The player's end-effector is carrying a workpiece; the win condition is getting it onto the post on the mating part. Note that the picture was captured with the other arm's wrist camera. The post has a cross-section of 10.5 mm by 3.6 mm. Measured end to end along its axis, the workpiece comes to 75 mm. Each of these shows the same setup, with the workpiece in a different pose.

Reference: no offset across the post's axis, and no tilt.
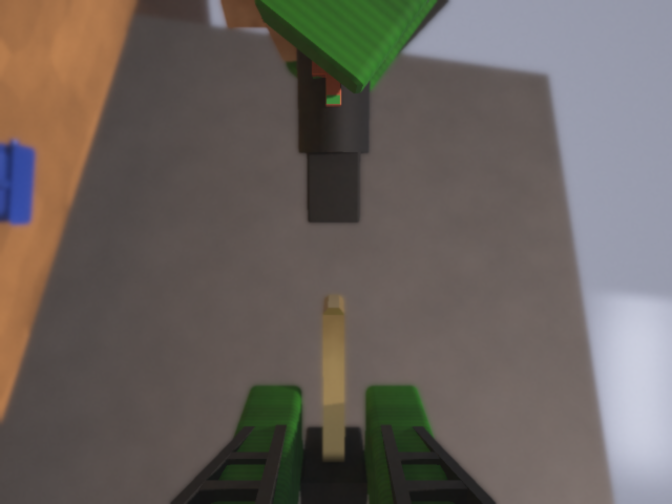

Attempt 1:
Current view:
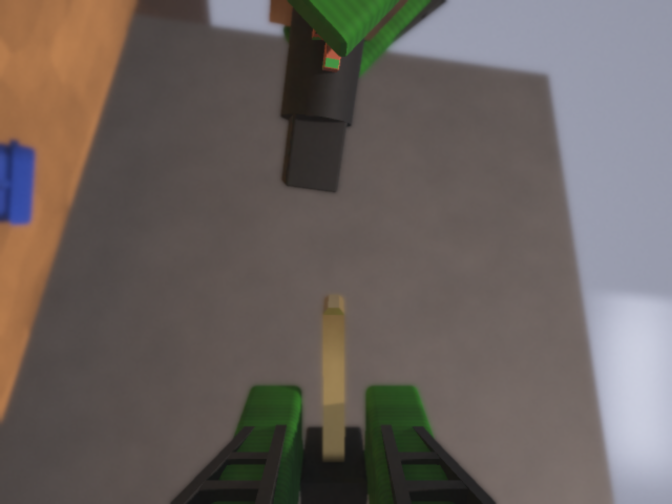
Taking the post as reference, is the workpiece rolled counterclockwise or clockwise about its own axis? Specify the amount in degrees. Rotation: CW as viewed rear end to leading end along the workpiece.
Counterclockwise, 8°

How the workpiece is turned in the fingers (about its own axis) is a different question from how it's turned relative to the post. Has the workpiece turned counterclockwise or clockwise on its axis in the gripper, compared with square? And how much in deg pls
Counterclockwise, 8°

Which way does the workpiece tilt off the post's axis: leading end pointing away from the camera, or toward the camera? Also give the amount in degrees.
0°

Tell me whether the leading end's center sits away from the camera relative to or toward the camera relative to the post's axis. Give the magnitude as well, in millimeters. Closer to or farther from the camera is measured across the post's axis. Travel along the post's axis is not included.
Away, 0.3 mm
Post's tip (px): x=333, y=300
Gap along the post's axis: 18.8 mm

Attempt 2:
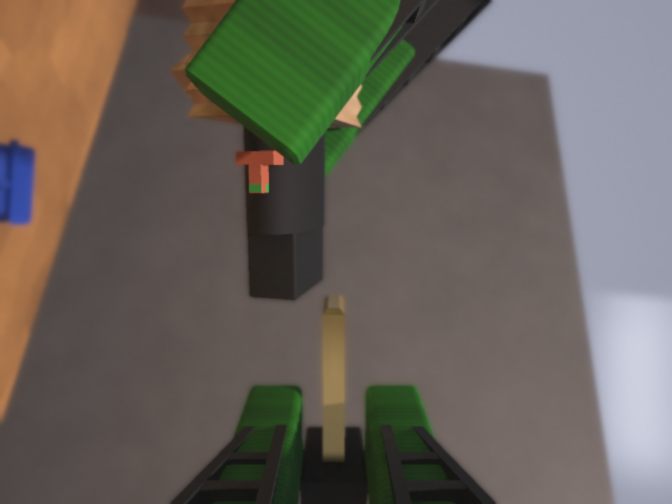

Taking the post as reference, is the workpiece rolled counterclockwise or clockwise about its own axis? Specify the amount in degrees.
Clockwise, 15°

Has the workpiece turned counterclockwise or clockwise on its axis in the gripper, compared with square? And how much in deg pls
Clockwise, 15°

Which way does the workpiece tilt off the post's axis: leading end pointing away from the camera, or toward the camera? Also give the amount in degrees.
0°
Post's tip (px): x=333, y=300
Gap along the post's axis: 2.1 mm

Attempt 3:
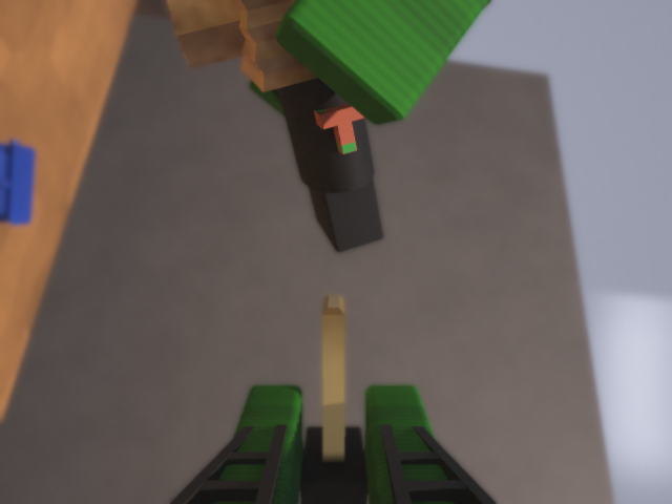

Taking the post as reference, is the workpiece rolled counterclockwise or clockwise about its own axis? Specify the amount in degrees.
Counterclockwise, 13°

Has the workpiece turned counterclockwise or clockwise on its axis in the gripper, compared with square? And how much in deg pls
Clockwise, 3°

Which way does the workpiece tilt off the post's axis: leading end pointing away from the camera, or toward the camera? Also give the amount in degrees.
Away, 18°

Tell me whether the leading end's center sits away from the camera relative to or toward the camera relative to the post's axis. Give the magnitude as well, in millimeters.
Away, 2.0 mm
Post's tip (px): x=333, y=300
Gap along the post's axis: 11.8 mm

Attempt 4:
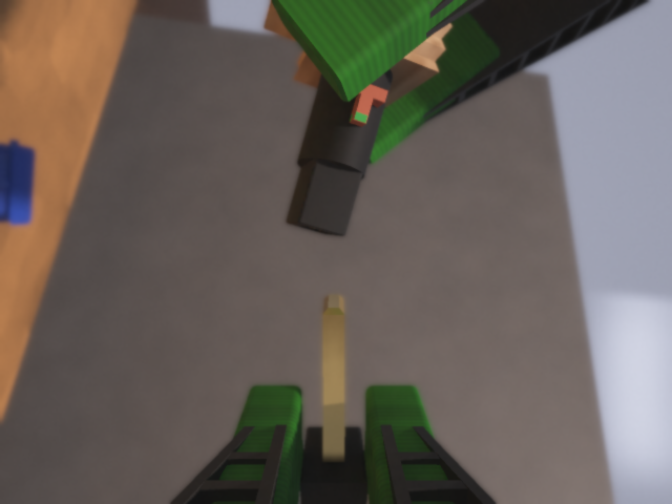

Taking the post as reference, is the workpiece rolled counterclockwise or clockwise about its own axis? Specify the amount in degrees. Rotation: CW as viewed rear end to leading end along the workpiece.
Counterclockwise, 12°

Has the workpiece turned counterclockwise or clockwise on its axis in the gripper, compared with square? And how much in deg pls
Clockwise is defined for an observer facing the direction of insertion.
Counterclockwise, 23°

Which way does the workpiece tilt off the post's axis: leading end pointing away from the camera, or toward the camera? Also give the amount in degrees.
Toward, 10°

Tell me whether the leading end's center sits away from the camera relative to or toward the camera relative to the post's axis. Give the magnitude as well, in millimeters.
Away, 2.7 mm
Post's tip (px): x=333, y=300
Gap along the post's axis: 11.6 mm

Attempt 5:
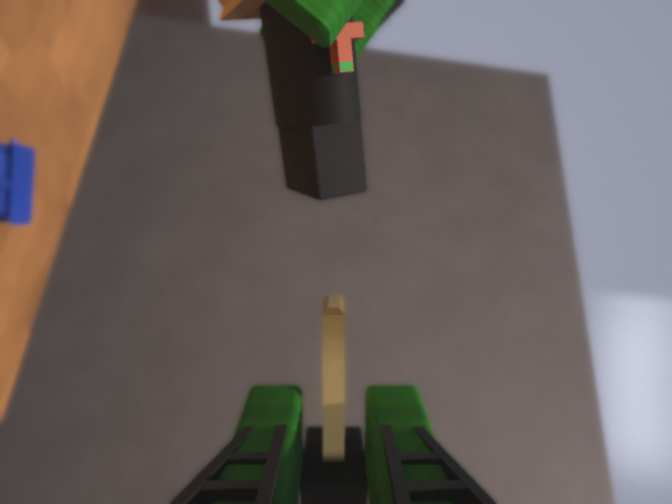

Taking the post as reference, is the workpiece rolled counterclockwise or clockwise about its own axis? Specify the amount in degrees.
Counterclockwise, 23°

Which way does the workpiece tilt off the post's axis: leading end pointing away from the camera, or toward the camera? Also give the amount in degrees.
Away, 7°

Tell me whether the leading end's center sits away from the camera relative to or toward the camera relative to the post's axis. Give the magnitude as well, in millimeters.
Toward, 2.6 mm
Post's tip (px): x=333, y=300
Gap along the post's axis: 18.4 mm
